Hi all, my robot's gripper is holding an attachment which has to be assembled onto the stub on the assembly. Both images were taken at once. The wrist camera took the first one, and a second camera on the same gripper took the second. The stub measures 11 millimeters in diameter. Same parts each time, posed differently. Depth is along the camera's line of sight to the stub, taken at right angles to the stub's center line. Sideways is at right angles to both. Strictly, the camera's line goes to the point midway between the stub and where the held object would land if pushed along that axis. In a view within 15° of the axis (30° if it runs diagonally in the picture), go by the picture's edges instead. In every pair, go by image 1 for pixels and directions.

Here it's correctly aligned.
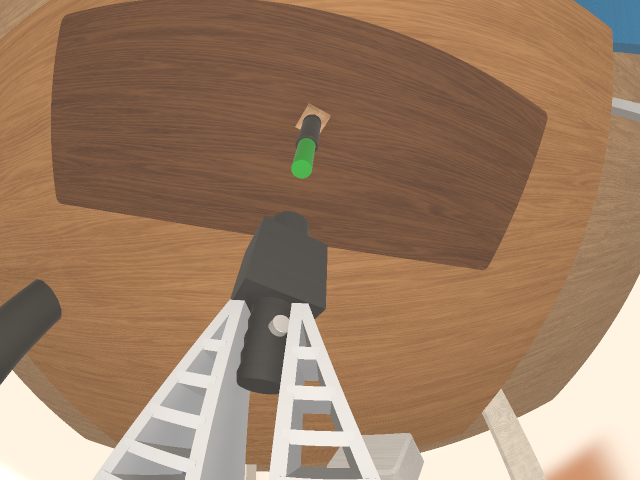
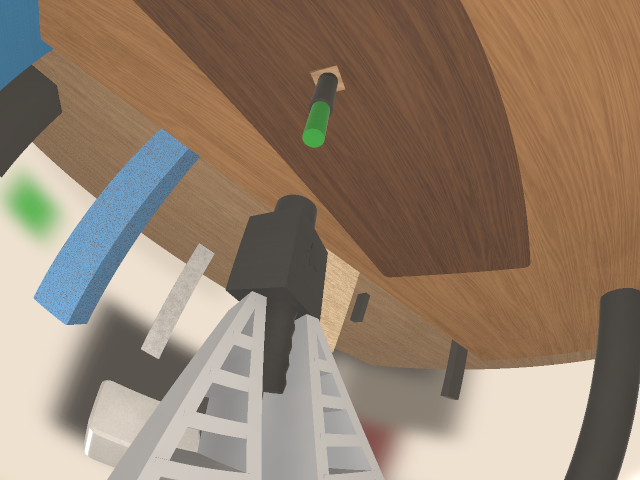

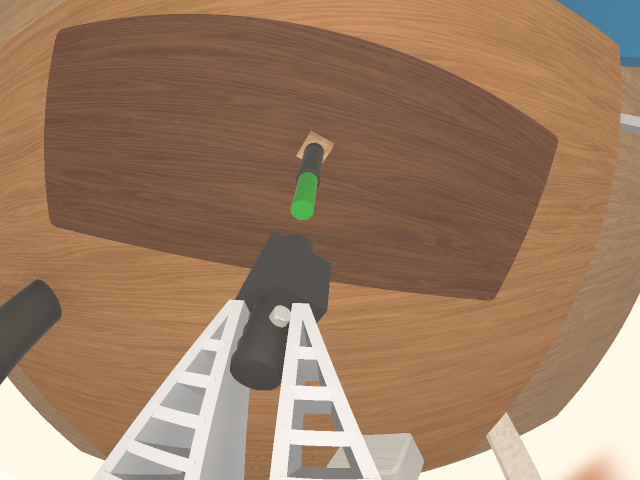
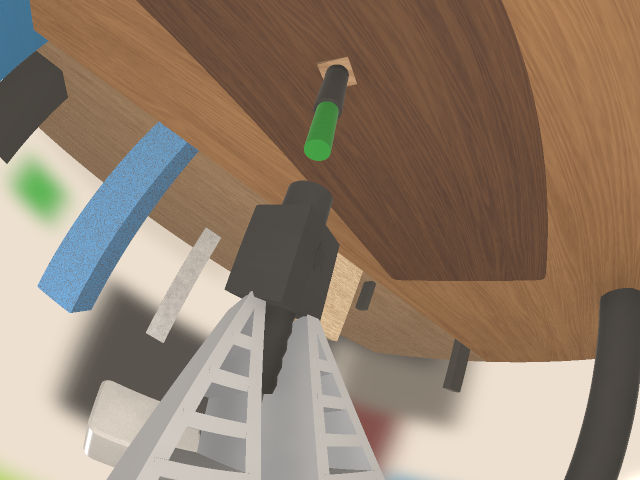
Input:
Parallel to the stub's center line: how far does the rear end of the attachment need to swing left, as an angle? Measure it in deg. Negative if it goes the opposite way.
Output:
-4
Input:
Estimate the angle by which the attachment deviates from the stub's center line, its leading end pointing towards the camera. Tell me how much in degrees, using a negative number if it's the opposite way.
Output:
-11
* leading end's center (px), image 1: (295, 250)
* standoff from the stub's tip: 26.8 mm

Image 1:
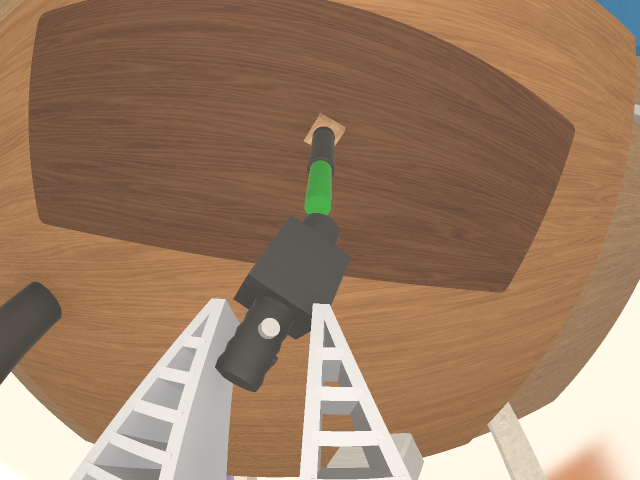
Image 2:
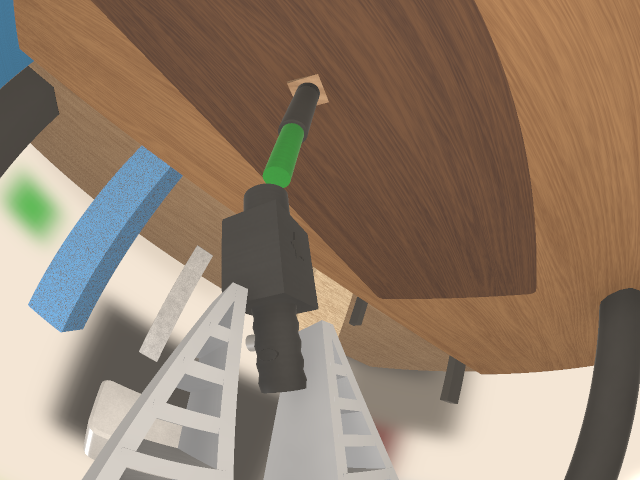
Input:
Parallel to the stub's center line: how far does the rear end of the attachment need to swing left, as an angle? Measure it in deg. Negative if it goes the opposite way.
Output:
-18
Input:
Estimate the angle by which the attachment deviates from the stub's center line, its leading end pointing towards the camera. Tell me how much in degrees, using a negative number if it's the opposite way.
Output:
2
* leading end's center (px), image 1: (321, 229)
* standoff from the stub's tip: 13.0 mm

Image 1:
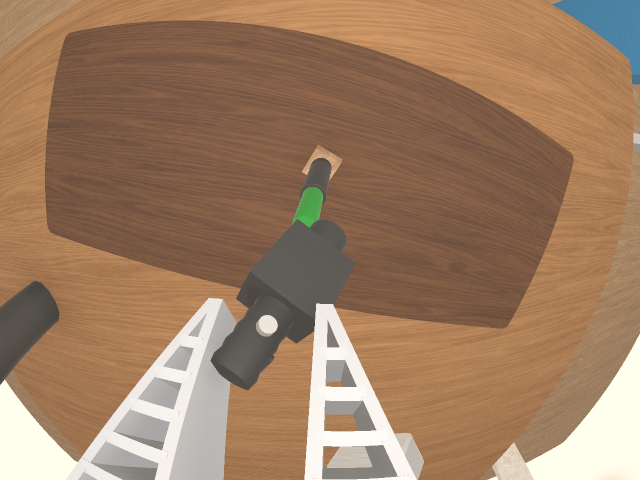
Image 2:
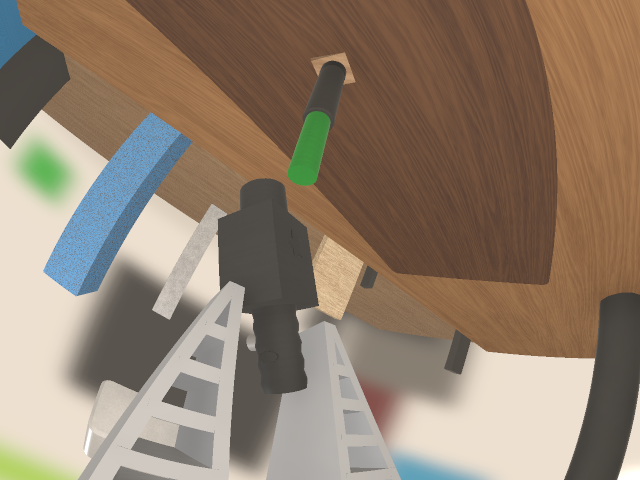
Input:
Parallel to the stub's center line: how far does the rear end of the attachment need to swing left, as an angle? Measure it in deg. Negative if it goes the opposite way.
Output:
-18
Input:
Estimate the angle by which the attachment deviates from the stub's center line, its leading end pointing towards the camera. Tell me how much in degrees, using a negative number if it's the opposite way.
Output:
9
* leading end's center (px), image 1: (328, 236)
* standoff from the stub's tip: 12.0 mm

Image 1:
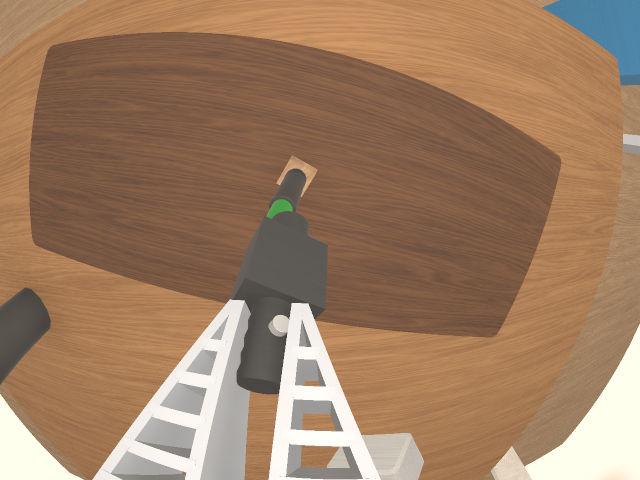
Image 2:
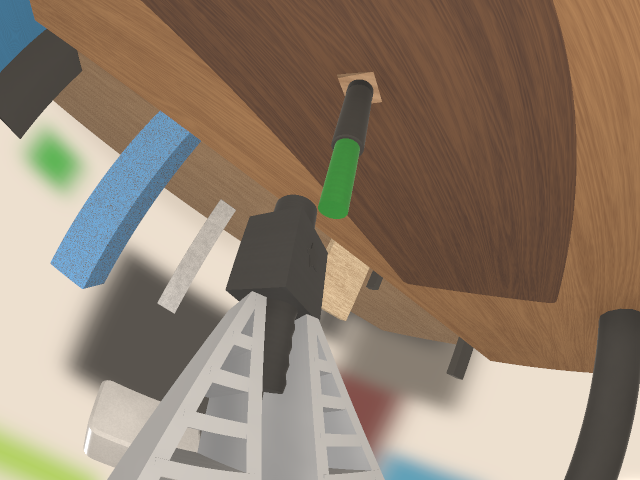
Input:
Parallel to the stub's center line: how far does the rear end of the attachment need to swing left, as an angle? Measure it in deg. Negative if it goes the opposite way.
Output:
5
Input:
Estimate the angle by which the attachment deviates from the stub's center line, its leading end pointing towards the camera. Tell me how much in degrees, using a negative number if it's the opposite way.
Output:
10
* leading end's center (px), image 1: (289, 226)
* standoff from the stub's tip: 2.0 mm

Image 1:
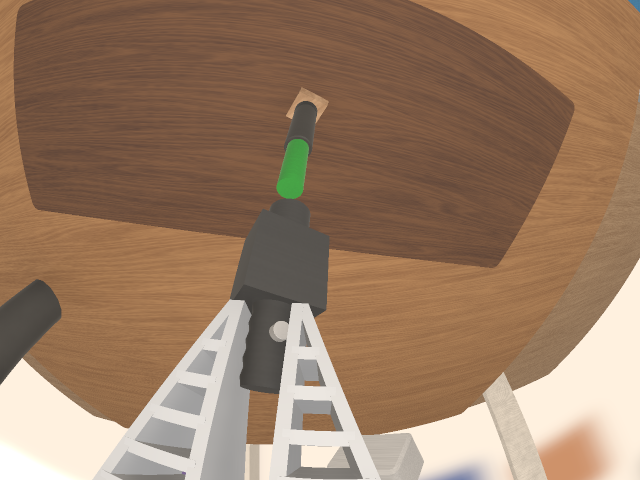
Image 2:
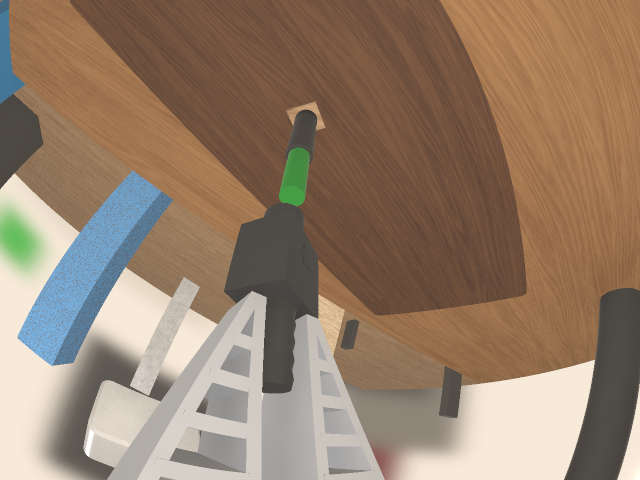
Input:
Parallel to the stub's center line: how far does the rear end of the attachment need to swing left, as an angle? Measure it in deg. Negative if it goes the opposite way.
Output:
0
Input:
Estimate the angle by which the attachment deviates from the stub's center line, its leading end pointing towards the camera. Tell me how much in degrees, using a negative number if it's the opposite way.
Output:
3
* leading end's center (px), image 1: (289, 213)
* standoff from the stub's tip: 14.7 mm
